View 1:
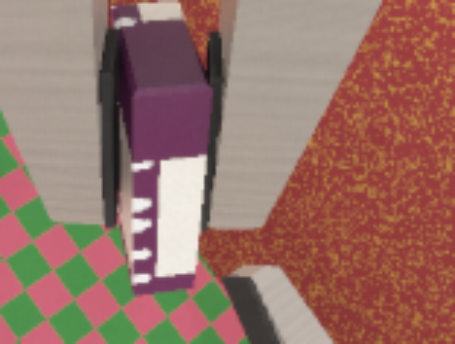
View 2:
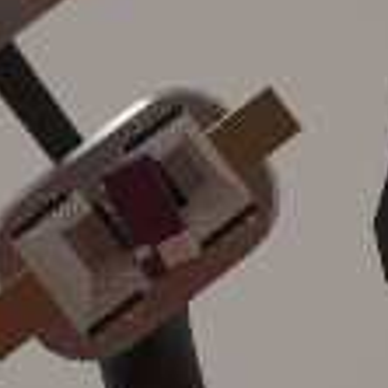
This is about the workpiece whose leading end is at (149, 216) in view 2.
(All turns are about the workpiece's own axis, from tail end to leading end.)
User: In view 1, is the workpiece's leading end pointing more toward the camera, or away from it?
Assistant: away

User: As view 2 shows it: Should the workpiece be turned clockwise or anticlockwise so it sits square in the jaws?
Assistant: anticlockwise

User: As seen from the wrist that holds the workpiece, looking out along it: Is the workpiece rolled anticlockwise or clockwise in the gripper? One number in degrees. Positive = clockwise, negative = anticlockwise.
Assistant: -12

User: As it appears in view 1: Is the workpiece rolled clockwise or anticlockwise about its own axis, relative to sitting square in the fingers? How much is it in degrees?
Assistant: anticlockwise, 12°

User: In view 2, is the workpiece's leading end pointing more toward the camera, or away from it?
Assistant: toward
